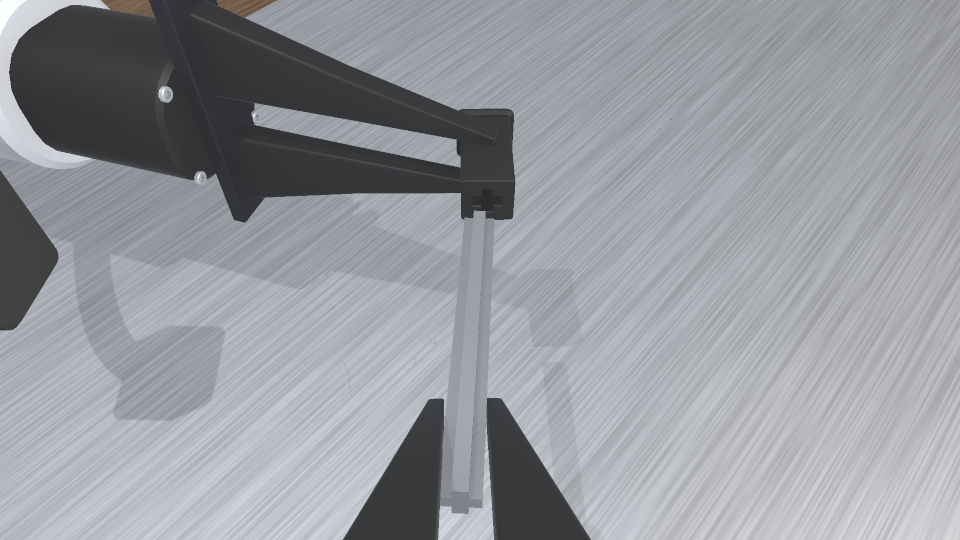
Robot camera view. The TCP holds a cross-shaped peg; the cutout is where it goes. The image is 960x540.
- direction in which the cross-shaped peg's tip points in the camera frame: [0.04, -0.68, 0.73]
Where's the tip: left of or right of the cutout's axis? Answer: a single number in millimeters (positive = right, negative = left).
-3
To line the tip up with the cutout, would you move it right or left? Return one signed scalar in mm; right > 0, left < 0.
3
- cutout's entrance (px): (487, 201)
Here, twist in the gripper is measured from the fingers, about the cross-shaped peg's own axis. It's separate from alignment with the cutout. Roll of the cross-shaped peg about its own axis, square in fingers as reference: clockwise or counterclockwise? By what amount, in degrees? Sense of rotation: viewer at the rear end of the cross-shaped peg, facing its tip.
clockwise, 0.2°
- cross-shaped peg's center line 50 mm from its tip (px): (470, 354)
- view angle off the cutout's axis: 42.4°
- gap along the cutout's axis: 9 mm
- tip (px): (479, 222)
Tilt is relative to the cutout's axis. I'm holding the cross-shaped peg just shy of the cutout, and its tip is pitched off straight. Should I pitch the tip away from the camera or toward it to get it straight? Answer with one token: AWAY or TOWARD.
TOWARD
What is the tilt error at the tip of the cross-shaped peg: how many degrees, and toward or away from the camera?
5.8° away from the camera
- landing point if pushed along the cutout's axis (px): (478, 201)
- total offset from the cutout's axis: 3 mm
